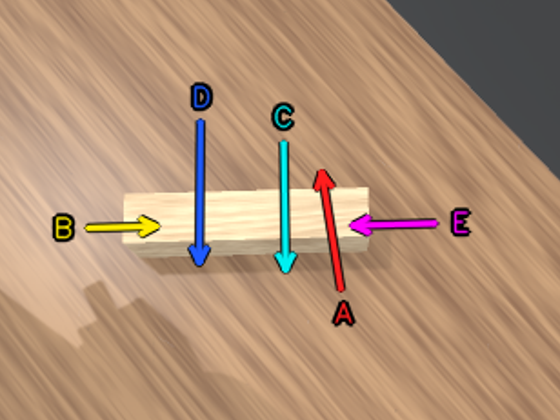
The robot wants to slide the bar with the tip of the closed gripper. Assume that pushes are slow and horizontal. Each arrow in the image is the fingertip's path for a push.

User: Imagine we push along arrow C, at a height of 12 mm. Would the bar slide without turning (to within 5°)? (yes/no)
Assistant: no
